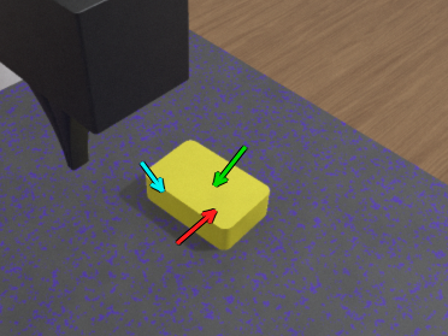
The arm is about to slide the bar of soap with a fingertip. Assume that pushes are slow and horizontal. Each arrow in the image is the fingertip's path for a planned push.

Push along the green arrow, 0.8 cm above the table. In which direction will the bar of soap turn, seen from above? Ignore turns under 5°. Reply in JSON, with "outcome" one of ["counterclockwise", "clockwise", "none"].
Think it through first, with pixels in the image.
The push goes from (244, 147) to (215, 184).
In the image, it goes mostly down.
The center of mass is at (206, 192). Projected to the push's height, it's at (206, 197).
The push's line passes through the center of mass.
Pushing down, through the center of mass, slides it with almost no turn.
Answer: {"outcome": "none"}
